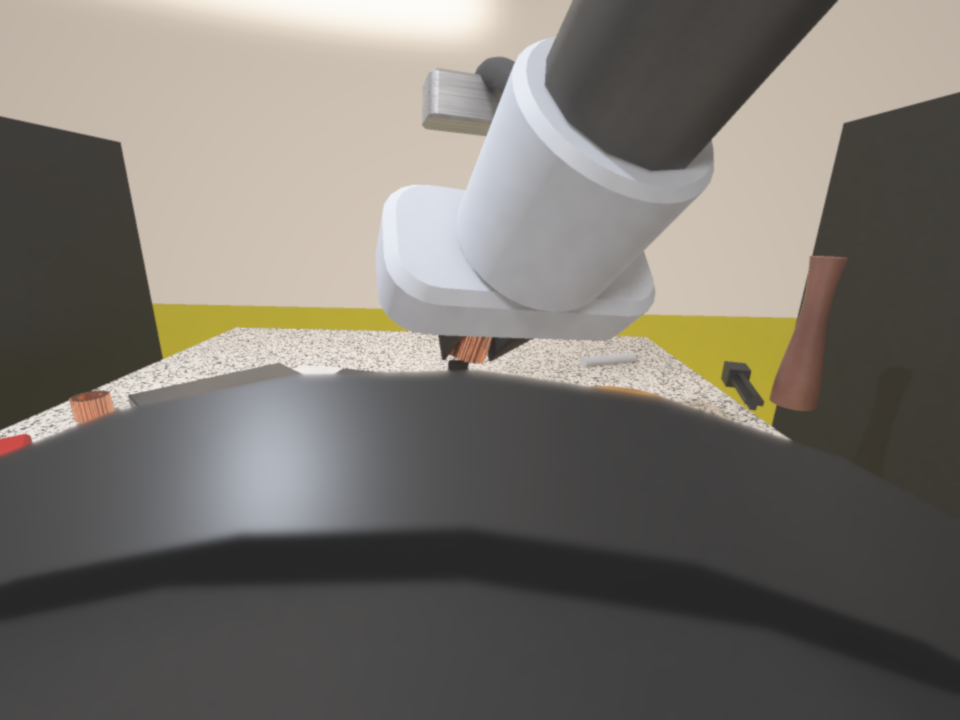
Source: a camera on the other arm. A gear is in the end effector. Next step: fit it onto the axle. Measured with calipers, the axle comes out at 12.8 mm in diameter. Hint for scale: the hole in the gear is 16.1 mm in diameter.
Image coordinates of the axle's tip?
(458, 361)
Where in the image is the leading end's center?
(462, 354)
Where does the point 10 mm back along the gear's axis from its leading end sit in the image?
(468, 339)
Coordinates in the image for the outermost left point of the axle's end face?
(448, 360)
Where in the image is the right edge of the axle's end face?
(468, 362)
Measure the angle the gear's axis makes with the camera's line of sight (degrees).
75°
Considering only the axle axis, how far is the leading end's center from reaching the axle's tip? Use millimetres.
4.8 mm
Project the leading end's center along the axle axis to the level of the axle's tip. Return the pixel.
(462, 362)
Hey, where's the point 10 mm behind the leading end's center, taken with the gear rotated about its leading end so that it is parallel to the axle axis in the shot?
(464, 339)
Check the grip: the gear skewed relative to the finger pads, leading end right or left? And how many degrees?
left, 13°
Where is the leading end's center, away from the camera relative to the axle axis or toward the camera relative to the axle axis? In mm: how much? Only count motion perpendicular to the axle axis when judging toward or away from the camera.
Hard to tell from this view: probably between 5.0 mm toward and 6.0 mm away. I'd look again from closer, or from another side.
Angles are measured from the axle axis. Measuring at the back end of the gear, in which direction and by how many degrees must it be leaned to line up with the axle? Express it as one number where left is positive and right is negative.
+14°
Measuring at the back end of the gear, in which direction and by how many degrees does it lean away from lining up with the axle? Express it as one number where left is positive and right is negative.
-14°
